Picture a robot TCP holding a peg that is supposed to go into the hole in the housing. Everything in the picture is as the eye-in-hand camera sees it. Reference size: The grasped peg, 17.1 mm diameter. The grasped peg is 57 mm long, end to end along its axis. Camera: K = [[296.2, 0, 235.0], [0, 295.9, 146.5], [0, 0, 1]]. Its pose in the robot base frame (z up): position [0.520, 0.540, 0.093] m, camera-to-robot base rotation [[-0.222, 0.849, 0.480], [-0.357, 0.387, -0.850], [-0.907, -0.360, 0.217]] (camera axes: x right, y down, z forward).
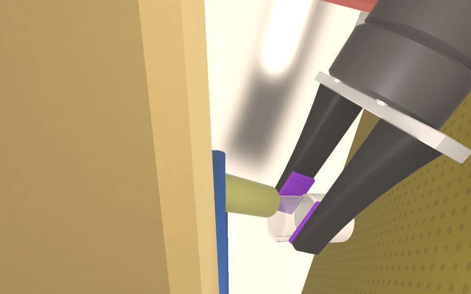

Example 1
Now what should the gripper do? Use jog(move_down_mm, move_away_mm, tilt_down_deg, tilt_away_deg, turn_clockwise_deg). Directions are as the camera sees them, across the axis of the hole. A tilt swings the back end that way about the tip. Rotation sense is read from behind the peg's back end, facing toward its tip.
jog(9.1, 6.5, 6, 30, 0)

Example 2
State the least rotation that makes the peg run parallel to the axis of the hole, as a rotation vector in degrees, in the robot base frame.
[18, 20, -15]

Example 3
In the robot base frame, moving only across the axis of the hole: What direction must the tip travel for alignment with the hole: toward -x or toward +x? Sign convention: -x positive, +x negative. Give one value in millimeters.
-11.1

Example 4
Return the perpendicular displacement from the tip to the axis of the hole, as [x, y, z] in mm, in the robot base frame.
[11.1, 1.2, -0.9]

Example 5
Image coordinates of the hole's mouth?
(276, 218)

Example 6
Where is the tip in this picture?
(266, 201)

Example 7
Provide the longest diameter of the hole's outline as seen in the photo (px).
36

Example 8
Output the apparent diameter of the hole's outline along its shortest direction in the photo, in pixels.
16

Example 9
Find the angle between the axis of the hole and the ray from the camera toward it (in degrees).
63

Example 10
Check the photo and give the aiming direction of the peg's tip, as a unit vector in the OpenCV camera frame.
[0.65, 0.26, 0.72]

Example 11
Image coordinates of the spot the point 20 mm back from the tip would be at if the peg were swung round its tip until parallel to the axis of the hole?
(230, 201)

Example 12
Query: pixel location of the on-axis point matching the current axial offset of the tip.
(261, 218)

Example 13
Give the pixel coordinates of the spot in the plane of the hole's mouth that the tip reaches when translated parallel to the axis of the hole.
(280, 201)
